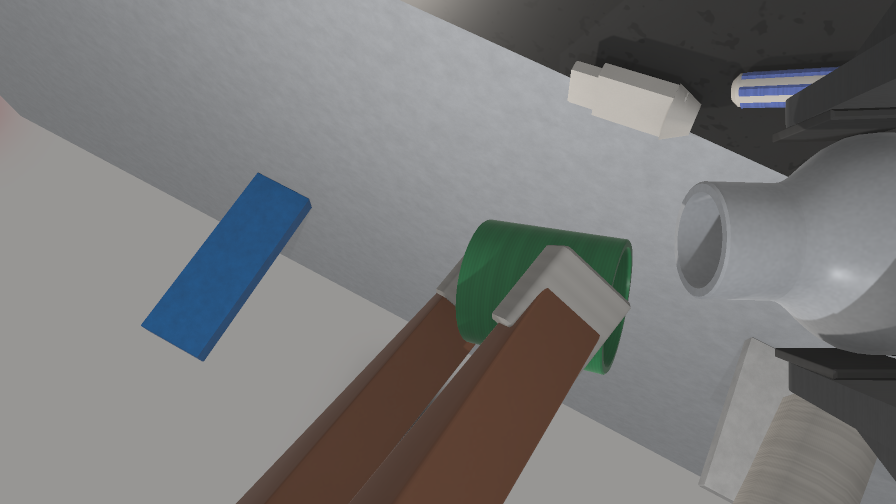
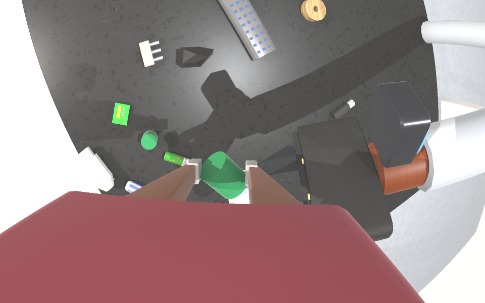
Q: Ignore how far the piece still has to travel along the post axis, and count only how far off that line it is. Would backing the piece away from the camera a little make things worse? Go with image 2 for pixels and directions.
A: No

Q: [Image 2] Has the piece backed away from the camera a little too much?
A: No

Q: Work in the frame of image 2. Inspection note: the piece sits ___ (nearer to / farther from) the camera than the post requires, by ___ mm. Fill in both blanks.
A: Nearer to, 10.3 mm

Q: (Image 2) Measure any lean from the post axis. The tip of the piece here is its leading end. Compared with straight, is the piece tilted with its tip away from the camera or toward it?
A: It's tilted with its tip toward the camera.

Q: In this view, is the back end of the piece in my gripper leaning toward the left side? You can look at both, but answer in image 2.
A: Yes

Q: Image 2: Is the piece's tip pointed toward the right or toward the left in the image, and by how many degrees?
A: Toward the right, 23°

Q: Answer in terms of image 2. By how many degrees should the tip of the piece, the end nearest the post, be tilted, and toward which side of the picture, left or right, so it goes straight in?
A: 23° to the left

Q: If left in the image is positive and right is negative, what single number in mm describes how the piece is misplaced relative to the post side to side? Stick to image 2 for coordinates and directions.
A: +7.4 mm

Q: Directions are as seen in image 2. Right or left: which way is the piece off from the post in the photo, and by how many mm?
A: Left, 7.4 mm
